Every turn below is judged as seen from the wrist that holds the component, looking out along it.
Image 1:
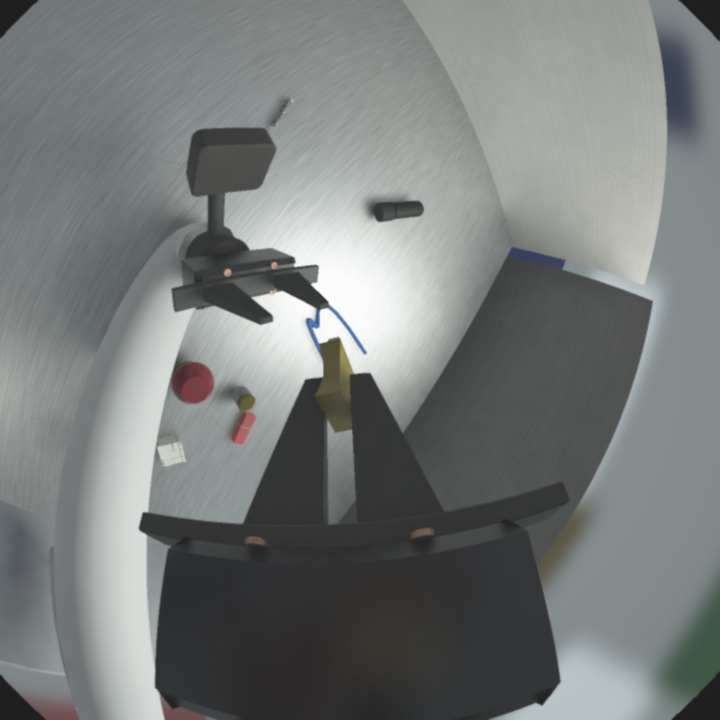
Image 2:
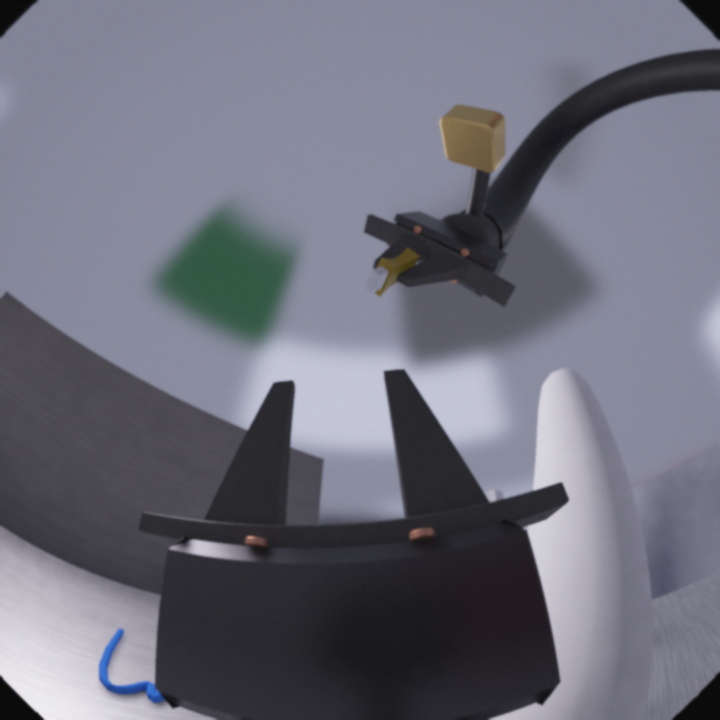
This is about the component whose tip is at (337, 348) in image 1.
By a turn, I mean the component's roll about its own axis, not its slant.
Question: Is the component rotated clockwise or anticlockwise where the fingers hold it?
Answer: Anticlockwise

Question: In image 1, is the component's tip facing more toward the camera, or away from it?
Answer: Away
